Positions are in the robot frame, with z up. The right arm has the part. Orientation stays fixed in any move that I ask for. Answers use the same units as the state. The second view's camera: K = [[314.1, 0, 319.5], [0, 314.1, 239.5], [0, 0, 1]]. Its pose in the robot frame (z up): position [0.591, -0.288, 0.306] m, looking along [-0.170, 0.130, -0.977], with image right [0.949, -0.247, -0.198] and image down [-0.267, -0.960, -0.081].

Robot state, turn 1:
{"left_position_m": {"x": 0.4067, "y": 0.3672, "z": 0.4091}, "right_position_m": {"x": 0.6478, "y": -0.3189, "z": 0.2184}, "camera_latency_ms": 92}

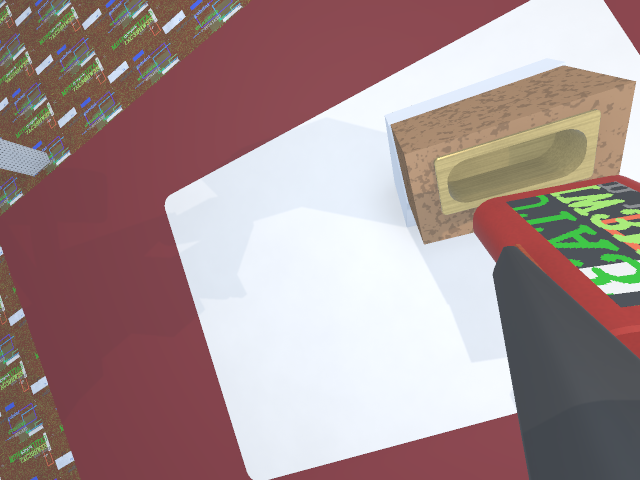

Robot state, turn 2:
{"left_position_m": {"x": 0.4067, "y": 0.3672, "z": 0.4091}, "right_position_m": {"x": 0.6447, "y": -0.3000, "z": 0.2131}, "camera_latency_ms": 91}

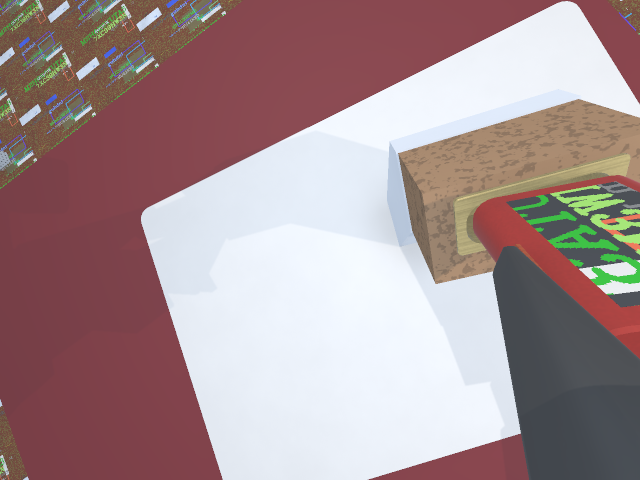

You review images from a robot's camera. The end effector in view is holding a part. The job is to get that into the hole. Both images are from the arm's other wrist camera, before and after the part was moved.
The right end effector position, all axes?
{"x": 0.6447, "y": -0.3000, "z": 0.2131}

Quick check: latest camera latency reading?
91 ms

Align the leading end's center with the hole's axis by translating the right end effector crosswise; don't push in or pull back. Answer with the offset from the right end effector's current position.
{"x": 0.0029, "y": -0.0060, "z": -0.0052}

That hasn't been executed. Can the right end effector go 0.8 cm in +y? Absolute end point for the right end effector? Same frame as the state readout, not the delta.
{"x": 0.6447, "y": -0.2920, "z": 0.2131}
